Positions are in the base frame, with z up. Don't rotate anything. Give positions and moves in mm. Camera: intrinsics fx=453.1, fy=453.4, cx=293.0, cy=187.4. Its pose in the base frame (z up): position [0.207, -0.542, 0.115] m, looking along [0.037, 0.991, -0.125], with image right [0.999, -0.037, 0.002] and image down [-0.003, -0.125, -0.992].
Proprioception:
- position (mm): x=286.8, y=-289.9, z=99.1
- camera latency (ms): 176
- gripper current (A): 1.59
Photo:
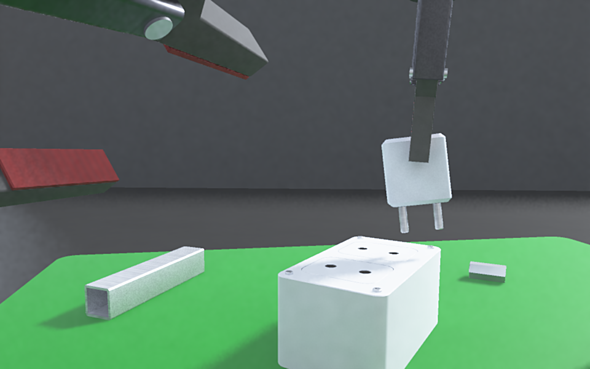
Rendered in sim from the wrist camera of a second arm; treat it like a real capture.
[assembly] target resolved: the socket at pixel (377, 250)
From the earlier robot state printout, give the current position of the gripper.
x=286.8, y=-289.9, z=99.1
